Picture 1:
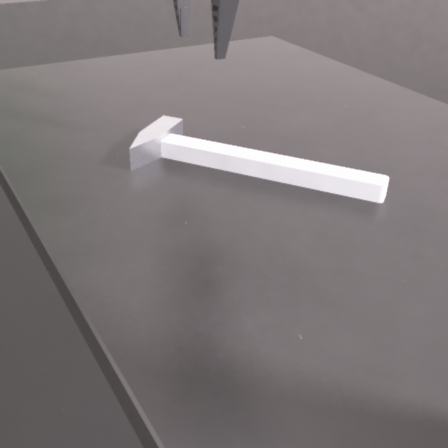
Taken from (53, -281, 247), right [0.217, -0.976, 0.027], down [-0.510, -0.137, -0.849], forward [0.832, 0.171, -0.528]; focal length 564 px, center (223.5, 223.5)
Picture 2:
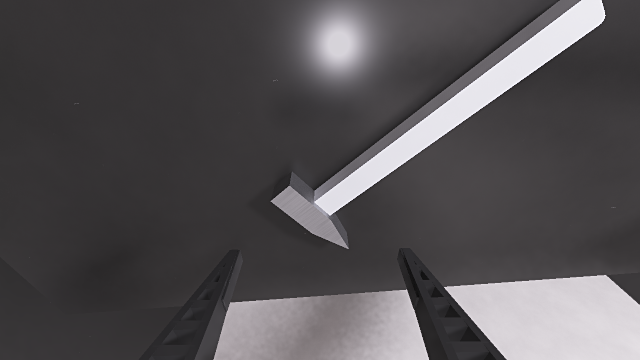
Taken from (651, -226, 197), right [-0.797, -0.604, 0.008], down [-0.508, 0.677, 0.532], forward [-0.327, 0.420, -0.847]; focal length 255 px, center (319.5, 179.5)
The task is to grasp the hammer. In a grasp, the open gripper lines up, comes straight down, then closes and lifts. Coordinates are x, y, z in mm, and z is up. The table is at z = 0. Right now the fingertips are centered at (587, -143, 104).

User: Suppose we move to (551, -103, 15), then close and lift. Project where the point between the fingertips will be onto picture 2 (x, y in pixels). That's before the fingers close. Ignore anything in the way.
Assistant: (324, 219)

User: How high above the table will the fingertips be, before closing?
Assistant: 15 mm

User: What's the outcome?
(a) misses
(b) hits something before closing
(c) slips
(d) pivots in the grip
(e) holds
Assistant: e

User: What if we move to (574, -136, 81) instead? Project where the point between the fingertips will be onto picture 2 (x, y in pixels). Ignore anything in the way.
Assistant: (328, 239)

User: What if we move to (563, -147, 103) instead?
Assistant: (357, 267)

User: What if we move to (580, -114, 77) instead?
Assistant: (301, 250)

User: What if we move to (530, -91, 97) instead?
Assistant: (339, 320)
